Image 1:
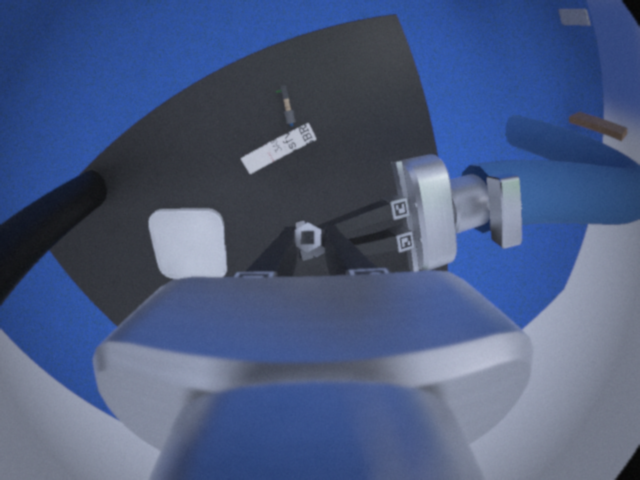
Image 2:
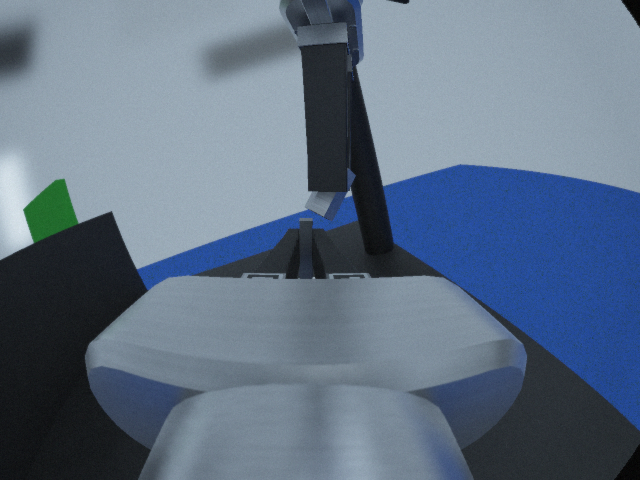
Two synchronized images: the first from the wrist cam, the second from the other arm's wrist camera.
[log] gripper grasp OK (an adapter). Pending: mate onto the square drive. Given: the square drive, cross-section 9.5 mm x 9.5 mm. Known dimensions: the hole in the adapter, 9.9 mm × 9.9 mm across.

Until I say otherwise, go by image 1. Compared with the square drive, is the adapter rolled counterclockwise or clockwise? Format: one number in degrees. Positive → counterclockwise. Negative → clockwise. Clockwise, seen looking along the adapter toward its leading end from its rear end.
-14
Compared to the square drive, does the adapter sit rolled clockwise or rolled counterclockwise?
clockwise
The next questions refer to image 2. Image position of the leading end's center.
(318, 214)
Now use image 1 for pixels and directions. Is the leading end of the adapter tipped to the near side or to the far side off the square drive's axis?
far side
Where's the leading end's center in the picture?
(316, 244)
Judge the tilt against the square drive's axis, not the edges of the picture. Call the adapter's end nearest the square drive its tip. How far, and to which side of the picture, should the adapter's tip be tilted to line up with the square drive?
9° to the left
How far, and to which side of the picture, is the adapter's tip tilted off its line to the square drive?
9° to the right
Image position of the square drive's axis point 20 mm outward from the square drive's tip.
(308, 262)
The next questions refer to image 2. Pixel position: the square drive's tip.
(306, 219)
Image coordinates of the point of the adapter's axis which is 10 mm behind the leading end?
(324, 201)
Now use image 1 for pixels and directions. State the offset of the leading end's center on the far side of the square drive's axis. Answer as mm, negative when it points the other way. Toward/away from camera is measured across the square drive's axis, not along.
-8.0
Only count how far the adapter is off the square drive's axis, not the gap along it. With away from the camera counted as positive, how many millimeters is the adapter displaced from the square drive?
-8.0 mm
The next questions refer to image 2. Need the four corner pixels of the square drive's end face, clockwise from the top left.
(299, 217), (312, 217), (312, 220), (299, 220)
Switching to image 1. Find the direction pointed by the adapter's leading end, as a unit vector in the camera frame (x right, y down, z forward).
[0.23, 0.17, 0.96]
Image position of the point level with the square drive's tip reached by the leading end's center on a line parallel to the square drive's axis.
(316, 242)
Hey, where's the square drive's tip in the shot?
(306, 254)
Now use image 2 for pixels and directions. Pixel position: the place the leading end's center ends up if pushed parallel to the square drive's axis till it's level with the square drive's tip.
(317, 222)
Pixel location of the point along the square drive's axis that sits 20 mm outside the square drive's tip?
(306, 191)
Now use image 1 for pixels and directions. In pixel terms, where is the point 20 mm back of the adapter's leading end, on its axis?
(312, 240)
